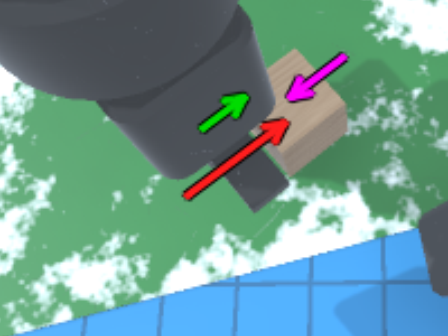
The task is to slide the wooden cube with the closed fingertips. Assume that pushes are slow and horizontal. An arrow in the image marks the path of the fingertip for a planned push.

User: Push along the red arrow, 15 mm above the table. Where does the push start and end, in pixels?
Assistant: From [187, 195] to [284, 123]

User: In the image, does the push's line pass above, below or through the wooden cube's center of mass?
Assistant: Through it

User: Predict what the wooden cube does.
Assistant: It slides along with almost no turn.
